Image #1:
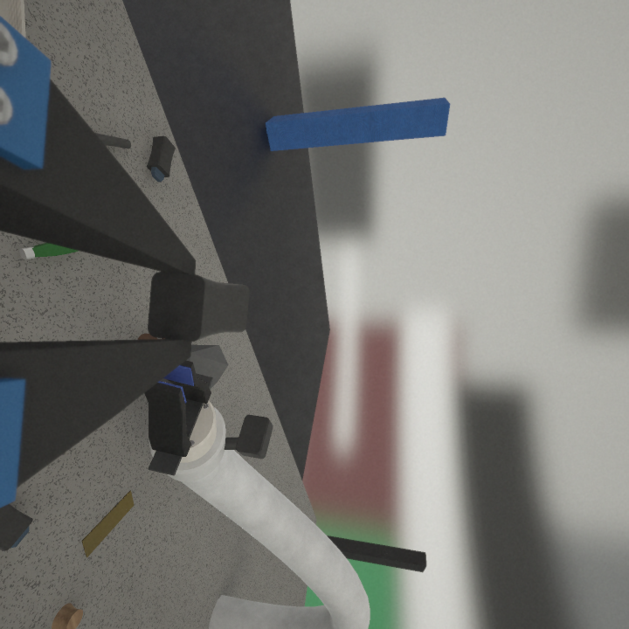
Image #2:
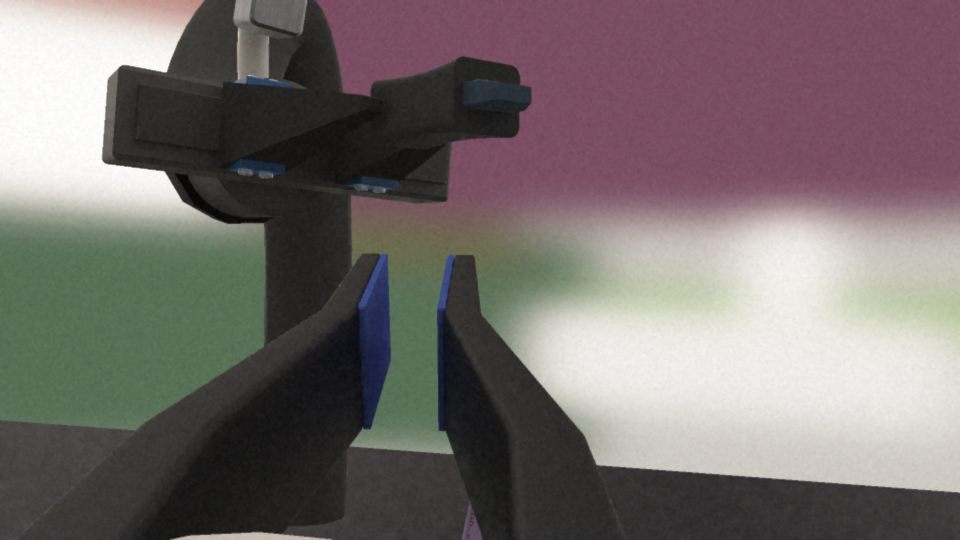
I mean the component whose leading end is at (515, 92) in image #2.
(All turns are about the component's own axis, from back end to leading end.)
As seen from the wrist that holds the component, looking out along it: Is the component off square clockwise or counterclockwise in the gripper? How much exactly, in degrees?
Clockwise, 4°

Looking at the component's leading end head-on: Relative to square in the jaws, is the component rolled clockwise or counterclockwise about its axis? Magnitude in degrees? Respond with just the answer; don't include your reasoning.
Counterclockwise, 4°

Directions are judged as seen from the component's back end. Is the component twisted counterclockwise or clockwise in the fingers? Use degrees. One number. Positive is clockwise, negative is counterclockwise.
4

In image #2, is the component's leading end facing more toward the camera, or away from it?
Toward
